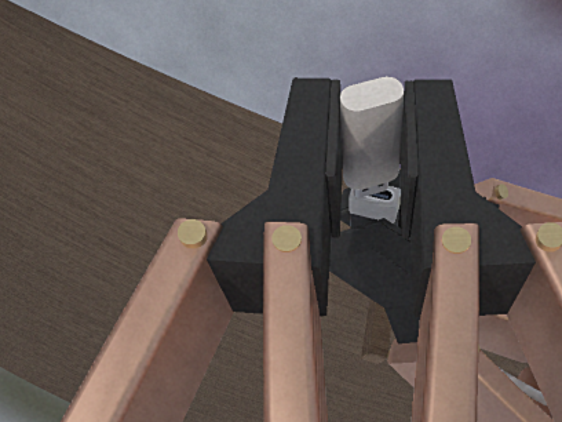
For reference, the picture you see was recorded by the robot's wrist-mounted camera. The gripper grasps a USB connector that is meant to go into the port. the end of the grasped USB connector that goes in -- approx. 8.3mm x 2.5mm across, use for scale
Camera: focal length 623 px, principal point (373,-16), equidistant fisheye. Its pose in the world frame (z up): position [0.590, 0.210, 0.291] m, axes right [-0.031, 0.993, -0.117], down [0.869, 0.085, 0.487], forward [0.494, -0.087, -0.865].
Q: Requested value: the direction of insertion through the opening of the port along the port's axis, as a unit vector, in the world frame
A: [0.98, 0.00, -0.19]
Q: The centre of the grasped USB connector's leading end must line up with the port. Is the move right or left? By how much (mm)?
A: Right, 1.0 mm
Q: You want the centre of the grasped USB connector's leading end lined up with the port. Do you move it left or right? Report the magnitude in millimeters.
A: Right, 1.0 mm
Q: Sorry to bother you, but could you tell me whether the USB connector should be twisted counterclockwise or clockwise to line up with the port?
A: Clockwise
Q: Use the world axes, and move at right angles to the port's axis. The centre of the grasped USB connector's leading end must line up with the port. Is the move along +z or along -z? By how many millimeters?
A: -z, 3.6 mm
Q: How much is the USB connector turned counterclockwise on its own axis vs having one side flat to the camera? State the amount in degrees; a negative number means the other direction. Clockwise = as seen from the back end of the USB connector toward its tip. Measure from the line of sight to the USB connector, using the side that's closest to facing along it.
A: 20
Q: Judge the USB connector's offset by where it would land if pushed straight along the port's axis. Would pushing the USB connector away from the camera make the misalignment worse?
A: No
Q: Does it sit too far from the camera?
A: No.
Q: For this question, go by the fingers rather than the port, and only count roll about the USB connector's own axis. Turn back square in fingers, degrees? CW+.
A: +20°
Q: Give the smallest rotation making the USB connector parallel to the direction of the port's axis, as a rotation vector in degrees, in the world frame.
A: [0, 0, 0]
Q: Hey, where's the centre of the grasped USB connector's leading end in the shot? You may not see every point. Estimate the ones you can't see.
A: (371,190)
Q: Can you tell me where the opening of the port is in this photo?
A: (375,192)
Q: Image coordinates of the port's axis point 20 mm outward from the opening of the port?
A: (376,146)
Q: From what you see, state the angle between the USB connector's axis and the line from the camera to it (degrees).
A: 31 degrees
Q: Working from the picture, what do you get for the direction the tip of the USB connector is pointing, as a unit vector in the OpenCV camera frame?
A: [-0.01, 0.76, 0.65]
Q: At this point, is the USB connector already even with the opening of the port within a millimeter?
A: No
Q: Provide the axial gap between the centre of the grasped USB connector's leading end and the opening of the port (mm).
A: 7.2 mm
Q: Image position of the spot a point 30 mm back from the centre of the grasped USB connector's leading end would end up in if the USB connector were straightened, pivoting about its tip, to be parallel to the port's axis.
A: (371,111)
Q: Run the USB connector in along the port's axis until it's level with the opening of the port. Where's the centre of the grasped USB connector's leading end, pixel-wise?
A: (370,205)
